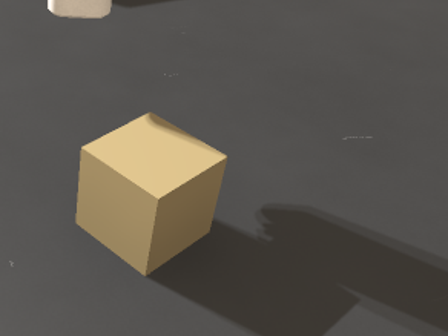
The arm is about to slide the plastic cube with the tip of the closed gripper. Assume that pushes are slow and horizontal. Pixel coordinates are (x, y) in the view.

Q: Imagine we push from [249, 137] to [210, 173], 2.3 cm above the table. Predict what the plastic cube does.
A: It slides, and turns clockwise by about 40° (seen from above).
